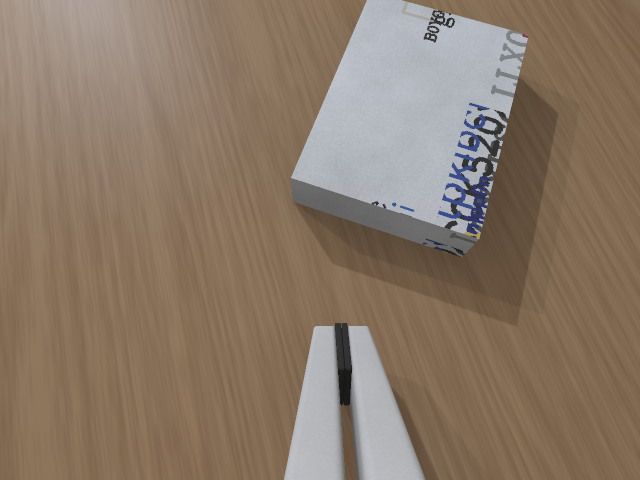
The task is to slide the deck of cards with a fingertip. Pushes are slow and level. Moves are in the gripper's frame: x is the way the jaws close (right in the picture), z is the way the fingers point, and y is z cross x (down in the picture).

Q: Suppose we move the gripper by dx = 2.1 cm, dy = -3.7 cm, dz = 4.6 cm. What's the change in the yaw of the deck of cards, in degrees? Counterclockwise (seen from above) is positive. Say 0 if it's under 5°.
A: 0
